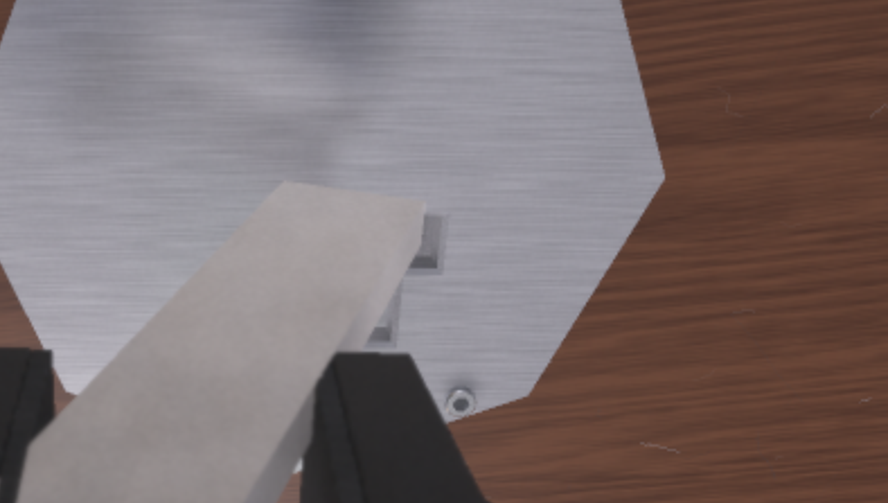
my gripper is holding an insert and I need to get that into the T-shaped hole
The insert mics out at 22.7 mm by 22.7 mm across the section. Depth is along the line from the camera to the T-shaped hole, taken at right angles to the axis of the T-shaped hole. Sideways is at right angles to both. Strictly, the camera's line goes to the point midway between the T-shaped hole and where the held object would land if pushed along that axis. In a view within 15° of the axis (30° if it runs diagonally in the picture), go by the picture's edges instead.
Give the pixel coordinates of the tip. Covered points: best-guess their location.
(349, 254)
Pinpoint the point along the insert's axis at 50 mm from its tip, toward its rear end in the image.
(248, 401)
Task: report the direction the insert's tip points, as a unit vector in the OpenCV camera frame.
[0.39, -0.38, 0.84]
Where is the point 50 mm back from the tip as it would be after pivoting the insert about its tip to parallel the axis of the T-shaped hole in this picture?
(402, 416)
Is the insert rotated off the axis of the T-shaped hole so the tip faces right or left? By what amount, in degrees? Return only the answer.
right, 20°
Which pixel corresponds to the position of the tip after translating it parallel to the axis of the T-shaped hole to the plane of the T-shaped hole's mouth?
(333, 202)
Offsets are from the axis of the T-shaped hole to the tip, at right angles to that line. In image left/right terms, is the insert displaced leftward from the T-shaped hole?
Yes
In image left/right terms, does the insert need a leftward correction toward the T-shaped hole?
No
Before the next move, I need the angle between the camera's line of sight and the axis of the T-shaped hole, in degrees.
26°
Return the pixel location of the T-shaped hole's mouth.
(366, 282)
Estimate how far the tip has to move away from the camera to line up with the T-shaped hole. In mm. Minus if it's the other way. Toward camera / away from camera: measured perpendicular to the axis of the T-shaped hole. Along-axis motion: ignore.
17.2
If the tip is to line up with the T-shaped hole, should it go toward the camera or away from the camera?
away
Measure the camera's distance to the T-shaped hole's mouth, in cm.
21.7 cm
